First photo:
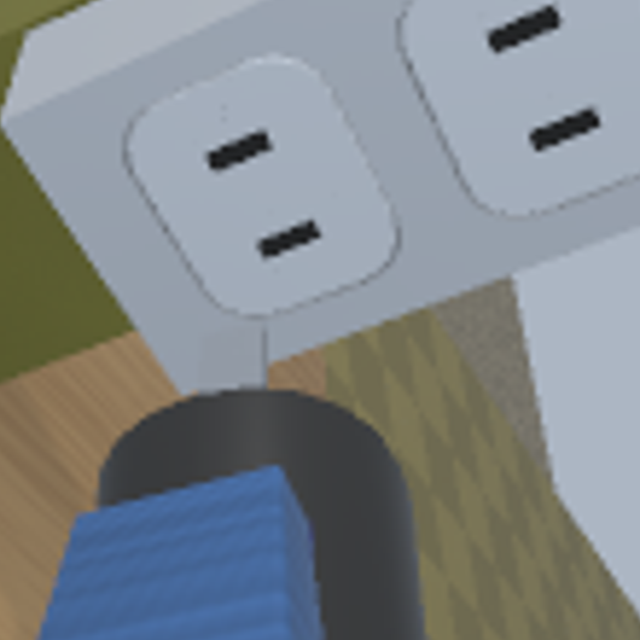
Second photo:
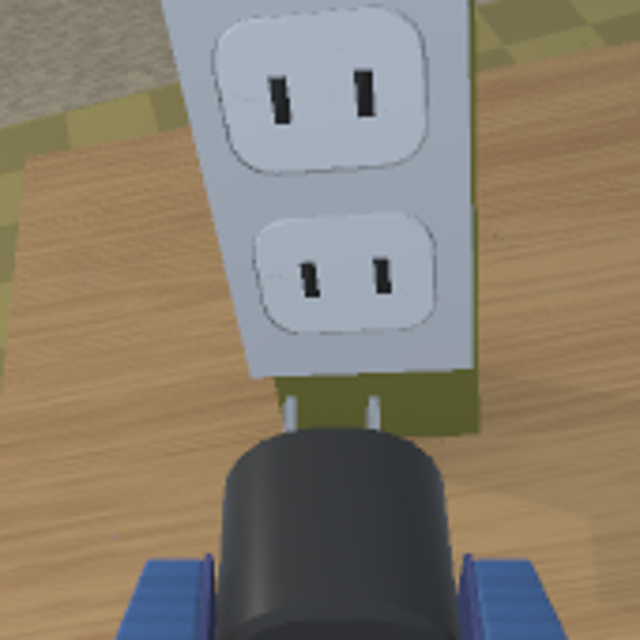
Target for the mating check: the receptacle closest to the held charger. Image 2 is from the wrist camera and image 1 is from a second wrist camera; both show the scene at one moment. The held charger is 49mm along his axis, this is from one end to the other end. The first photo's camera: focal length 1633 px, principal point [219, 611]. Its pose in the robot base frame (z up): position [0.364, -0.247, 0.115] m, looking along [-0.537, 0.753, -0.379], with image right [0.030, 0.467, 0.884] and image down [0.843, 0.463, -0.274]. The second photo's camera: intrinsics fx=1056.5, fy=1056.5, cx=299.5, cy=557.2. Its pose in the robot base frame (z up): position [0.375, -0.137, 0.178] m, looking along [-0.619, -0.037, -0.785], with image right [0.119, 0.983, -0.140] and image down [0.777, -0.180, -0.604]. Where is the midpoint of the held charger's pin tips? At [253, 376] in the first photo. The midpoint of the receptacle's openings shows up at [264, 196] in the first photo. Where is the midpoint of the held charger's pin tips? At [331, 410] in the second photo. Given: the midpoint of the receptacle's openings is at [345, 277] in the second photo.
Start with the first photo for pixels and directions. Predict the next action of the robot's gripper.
Tilt the held charger's rear end 4 degrees left and 4 degrees towards the camera, pivoting on its tip. Twist it 8 degrees counterclockwise, as seen from its rear end. Move the held charger 0.7 mm left. Then push it straight in.
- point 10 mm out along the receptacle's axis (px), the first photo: [259, 247]
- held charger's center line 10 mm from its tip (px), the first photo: [255, 448]
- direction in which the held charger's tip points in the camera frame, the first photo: [0.00, -0.78, 0.63]
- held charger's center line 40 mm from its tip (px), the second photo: [337, 620]
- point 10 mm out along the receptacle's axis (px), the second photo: [341, 315]
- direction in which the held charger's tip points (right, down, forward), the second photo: [0.00, -0.78, 0.63]
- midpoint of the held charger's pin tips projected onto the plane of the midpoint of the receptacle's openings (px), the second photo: [345, 274]
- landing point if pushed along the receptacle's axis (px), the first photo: [270, 194]
